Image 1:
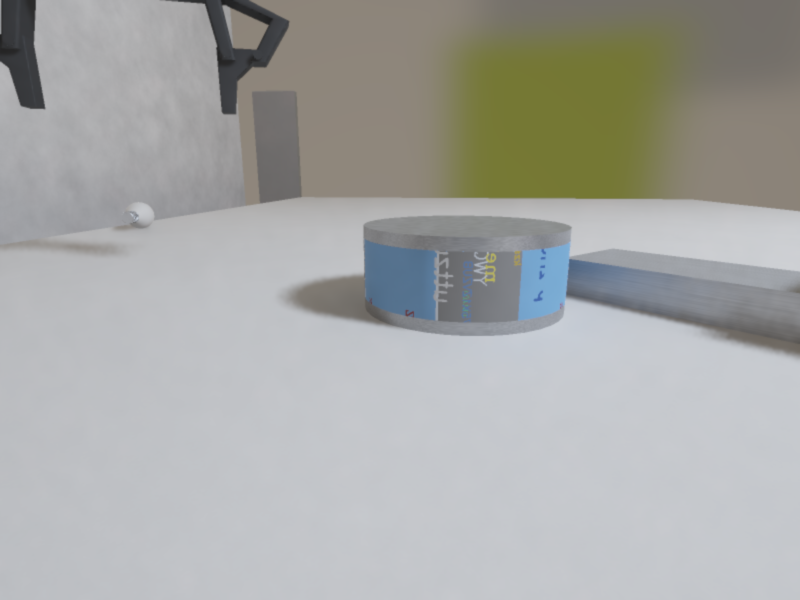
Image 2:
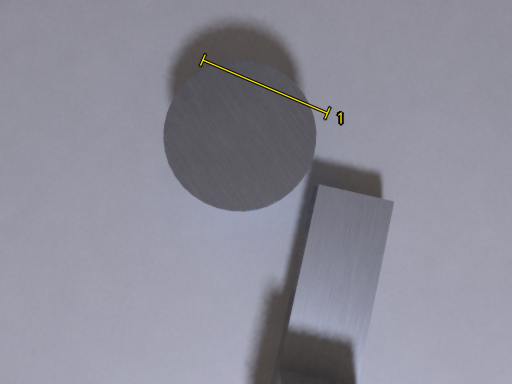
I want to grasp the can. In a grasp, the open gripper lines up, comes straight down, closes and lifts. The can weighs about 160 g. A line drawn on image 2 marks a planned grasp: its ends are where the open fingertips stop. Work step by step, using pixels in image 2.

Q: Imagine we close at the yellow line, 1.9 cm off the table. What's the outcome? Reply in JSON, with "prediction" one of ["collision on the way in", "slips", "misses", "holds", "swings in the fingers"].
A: Open fingertips: (202, 60) and (327, 113)
Way in: clear.
The fingers overlap it by 1.6 cm from their tips.
They meet a corner or a slope.
That's too steep for friction to hold.
Answer: {"prediction": "slips"}
